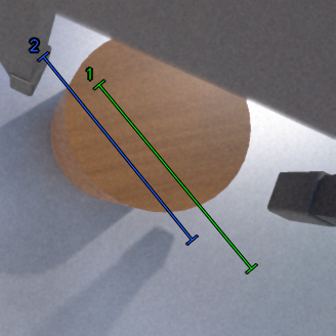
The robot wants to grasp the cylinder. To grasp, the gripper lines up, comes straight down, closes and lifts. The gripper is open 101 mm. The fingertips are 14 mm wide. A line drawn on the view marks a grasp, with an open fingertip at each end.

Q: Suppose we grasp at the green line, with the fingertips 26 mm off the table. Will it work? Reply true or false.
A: false
